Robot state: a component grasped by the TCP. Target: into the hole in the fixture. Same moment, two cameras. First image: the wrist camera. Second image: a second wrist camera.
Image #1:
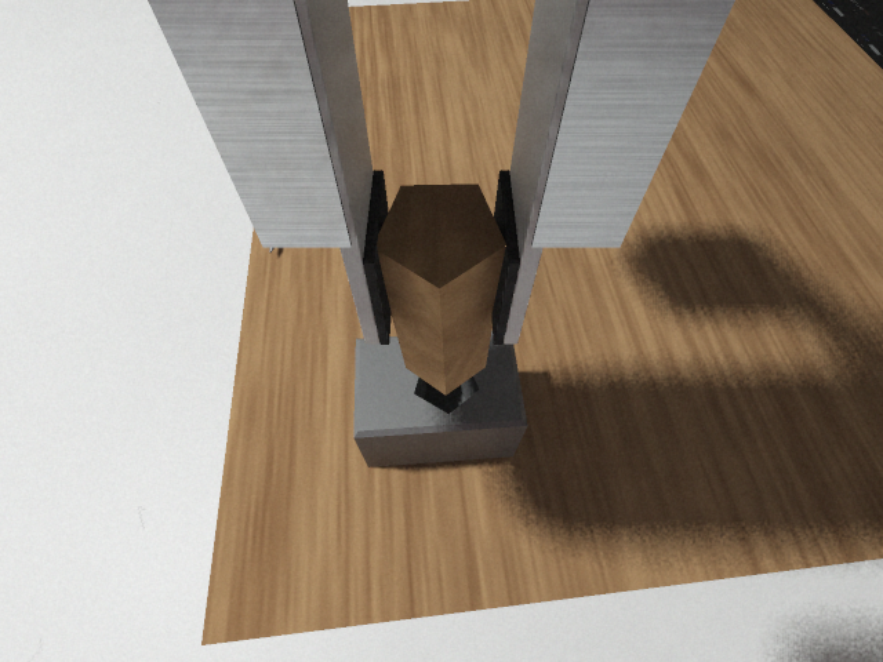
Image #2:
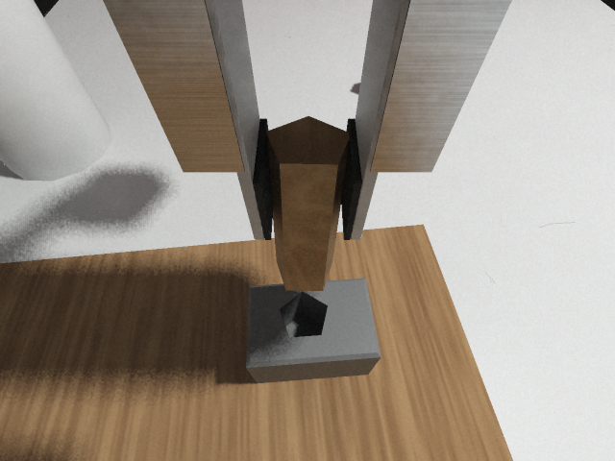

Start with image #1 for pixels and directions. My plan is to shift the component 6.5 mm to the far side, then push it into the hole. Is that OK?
Not yet. Swing the component's top 6° to the far side, pivoting on its tip. Roll it 4° counterclockwise, as seen from its top. Then make that move, and push it straight in.
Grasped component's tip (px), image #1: [445, 355]
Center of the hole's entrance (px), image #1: [445, 381]
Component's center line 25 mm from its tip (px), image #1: [443, 315]
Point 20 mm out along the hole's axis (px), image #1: [446, 354]
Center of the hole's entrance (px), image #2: [304, 315]
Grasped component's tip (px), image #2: [304, 269]
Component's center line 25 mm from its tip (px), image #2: [305, 226]
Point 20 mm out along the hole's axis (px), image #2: [303, 297]
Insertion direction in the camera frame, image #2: [0.00, 0.56, 0.83]
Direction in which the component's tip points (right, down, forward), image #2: [-0.03, 0.65, 0.76]
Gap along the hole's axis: 31.8 mm
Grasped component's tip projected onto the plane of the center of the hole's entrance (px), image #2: [305, 301]
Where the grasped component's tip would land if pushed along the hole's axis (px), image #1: [444, 399]
